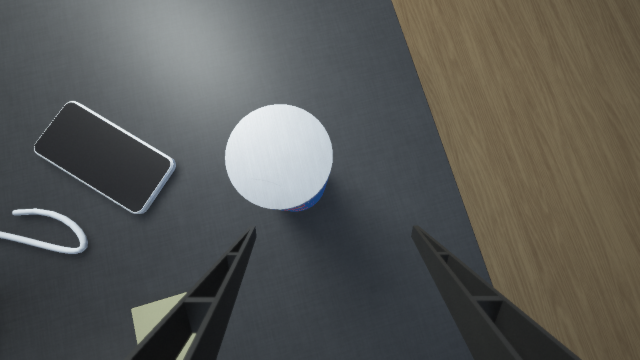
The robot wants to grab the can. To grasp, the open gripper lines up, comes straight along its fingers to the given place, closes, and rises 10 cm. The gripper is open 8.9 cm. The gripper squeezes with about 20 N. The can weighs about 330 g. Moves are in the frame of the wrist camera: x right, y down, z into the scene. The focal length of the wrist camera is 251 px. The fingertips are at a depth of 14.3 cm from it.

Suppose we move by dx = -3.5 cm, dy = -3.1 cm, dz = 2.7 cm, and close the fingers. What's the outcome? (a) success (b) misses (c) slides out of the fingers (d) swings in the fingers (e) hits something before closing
a

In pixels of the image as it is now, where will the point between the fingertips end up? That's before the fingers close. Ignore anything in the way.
(280, 176)
